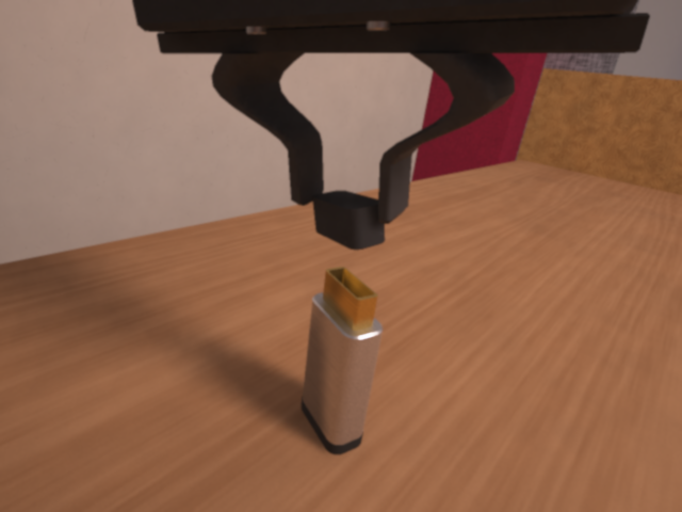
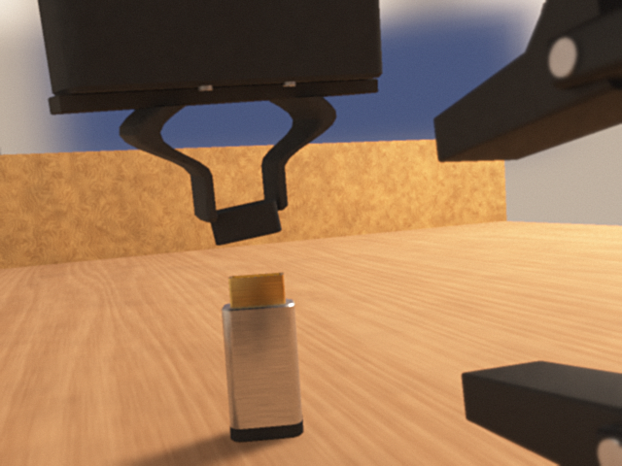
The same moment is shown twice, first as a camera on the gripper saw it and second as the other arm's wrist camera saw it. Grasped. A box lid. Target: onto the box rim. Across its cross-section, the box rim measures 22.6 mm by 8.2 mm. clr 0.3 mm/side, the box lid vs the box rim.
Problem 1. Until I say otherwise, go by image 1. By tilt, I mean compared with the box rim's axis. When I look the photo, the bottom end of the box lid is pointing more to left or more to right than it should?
right
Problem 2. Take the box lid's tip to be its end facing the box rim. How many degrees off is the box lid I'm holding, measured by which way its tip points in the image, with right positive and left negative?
11°
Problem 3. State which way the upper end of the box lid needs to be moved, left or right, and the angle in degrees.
Right, 11 degrees
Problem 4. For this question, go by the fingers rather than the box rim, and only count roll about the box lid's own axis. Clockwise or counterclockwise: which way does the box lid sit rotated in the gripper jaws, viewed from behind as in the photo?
Clockwise
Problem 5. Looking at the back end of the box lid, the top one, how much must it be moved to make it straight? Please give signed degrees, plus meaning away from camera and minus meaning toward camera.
-3°
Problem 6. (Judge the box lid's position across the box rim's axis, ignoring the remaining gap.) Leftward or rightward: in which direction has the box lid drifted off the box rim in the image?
Leftward
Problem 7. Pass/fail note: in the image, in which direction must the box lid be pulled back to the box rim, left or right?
Right
